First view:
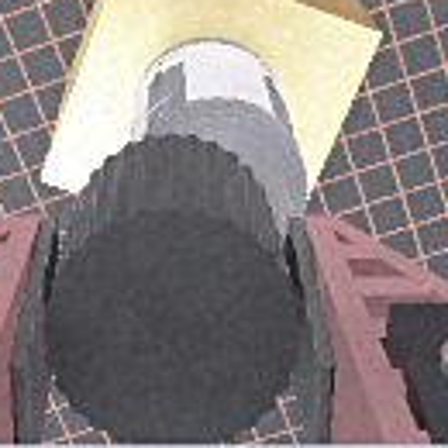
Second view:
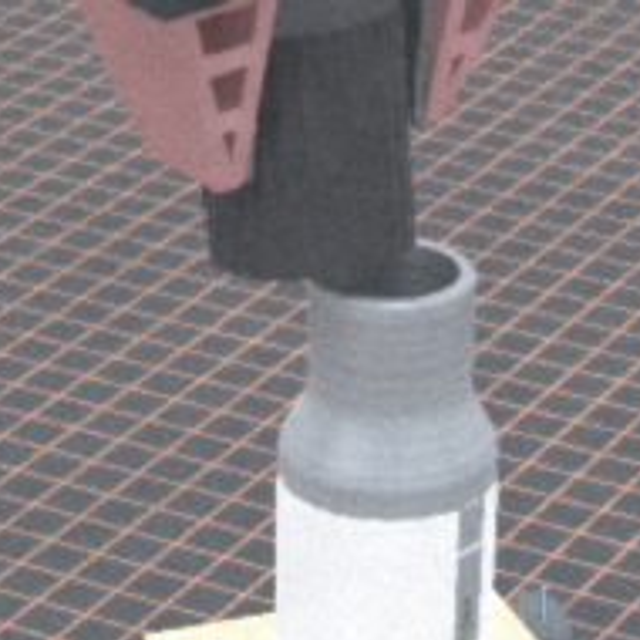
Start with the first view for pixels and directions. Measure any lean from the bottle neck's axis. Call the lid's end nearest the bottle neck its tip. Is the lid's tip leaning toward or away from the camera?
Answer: It's leaning away from the camera.

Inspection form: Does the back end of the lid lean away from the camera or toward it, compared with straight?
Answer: The back end leans 7.6° toward the camera.

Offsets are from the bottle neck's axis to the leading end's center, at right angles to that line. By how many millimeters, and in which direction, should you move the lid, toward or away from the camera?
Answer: 7.3 mm away from the camera

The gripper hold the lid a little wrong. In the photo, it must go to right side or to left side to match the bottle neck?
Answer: Right side
